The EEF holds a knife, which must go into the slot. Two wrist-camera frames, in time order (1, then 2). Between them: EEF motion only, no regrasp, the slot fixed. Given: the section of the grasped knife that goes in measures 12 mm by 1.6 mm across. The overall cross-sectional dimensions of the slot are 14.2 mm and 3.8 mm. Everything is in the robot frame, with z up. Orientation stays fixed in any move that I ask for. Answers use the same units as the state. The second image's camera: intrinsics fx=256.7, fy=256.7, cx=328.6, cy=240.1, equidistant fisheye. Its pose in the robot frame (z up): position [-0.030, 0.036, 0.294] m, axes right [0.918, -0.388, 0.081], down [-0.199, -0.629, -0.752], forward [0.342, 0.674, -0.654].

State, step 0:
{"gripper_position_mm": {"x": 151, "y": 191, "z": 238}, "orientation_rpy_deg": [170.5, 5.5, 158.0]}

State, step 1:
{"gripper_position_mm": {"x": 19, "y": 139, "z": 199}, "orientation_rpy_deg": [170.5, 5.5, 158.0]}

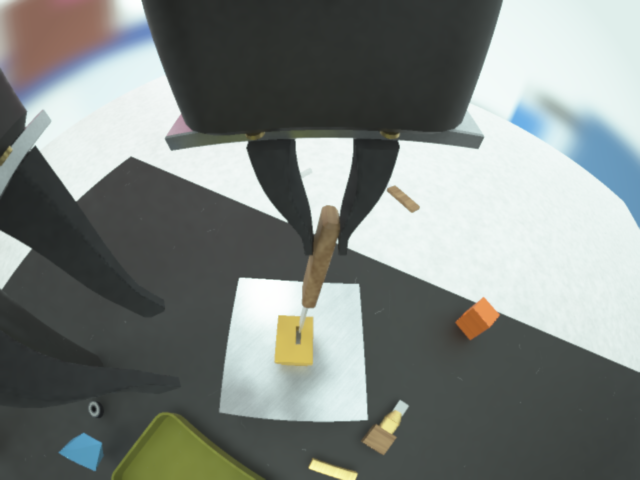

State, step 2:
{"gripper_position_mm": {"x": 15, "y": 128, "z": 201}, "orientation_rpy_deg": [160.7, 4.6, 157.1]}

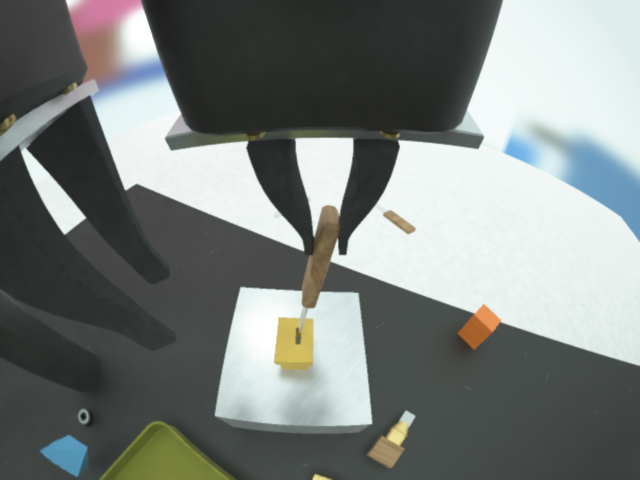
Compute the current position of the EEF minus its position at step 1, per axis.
{"x": -4, "y": -11, "z": 2}
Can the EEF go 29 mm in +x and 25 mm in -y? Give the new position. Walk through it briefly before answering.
Now at {"x": 15, "y": 128, "z": 201}
Move by {"x": 29, "y": -25, "z": 0}
x: 15 + 29 = 44
y: 128 - 25 = 103
z: 201 + 0 = 201
Answer: {"x": 44, "y": 103, "z": 201}
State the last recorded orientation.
[160.7, 4.6, 157.1]
